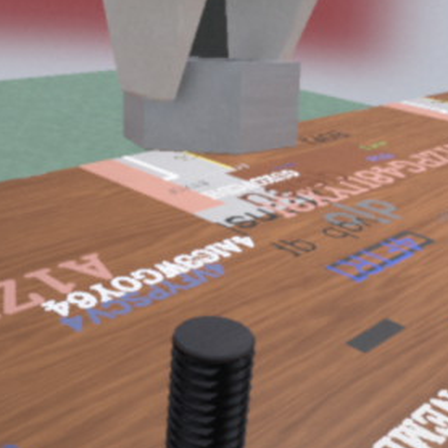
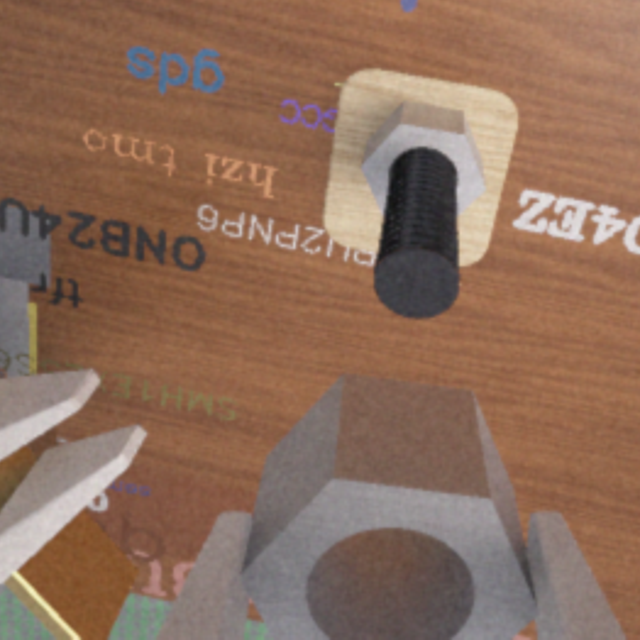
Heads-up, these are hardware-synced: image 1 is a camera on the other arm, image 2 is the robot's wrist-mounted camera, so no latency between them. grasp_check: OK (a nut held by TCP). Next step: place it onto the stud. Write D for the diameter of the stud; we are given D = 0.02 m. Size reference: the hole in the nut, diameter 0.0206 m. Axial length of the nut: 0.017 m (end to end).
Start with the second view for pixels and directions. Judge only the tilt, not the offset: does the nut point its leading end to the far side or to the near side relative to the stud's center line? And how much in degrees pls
6° to the far side

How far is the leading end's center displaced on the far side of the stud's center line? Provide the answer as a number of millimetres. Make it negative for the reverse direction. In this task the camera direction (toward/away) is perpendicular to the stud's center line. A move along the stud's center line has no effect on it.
-4.3

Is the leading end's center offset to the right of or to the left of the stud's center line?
left

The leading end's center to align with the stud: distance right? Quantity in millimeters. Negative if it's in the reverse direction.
2.1

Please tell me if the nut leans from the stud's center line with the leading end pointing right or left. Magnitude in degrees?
4° left

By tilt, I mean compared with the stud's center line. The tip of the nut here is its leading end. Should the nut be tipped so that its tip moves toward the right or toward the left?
Its tip should move toward the right.
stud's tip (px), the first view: [214, 335]
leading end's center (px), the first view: [207, 142]
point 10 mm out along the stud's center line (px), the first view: [217, 296]
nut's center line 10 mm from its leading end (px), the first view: [209, 94]
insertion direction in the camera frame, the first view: [-0.07, 0.93, 0.35]
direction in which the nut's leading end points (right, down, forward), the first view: [-0.02, 0.97, 0.23]
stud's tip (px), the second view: [416, 286]
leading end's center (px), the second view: [390, 470]
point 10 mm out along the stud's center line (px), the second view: [414, 319]
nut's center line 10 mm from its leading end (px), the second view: [390, 537]
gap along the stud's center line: 45.5 mm
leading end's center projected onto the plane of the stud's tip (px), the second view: [407, 269]
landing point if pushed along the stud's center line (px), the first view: [194, 331]

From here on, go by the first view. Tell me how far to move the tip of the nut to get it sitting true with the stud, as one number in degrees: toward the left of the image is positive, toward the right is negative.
3°

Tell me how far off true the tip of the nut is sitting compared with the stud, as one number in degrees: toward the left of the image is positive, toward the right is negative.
-3°

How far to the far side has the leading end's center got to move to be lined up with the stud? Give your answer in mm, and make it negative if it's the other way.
-0.7
